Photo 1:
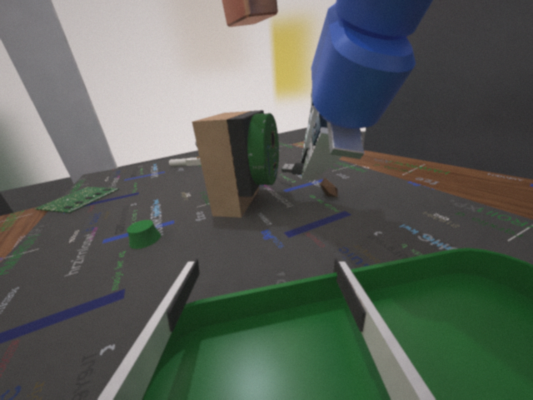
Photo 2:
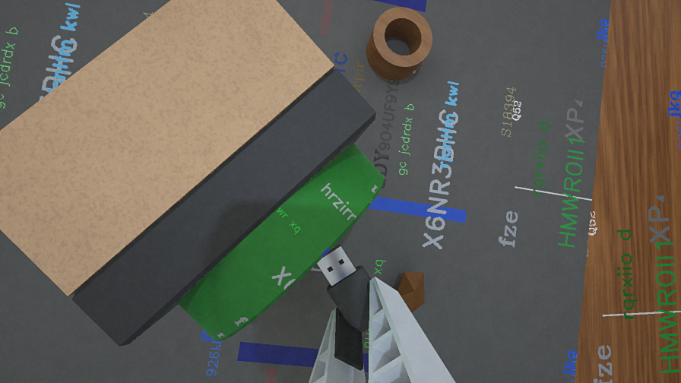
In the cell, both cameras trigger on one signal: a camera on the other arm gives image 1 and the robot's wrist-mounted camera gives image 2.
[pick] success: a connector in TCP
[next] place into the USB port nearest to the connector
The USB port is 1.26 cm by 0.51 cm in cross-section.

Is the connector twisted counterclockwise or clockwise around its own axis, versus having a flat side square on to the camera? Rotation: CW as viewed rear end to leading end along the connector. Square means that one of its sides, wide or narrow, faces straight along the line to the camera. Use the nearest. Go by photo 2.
Counterclockwise
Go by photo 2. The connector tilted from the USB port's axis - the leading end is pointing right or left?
Right
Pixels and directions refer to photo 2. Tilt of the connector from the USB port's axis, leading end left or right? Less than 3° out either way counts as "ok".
Right
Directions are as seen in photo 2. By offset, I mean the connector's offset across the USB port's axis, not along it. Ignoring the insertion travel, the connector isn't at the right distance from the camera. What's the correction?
Bring it closer to the camera.
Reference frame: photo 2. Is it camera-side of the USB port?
No.
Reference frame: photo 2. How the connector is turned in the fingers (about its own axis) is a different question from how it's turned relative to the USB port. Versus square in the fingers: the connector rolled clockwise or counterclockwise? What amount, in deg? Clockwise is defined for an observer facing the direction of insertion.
23° clockwise
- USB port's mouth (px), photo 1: (274, 165)
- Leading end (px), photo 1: (283, 168)
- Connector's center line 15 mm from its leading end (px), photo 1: (296, 168)
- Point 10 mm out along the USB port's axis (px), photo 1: (283, 165)
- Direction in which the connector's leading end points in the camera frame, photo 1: [-0.92, -0.11, 0.39]
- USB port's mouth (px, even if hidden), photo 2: (312, 236)
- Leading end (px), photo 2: (328, 252)
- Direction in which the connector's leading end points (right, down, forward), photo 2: [-0.54, -0.84, -0.04]
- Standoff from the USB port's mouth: 9 mm
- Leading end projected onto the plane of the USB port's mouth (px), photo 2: (312, 235)
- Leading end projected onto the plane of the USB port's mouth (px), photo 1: (274, 168)
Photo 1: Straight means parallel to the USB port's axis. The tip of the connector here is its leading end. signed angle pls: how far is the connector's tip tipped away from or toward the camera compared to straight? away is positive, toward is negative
+10°
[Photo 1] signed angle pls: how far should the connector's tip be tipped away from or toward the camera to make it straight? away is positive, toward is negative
-10°
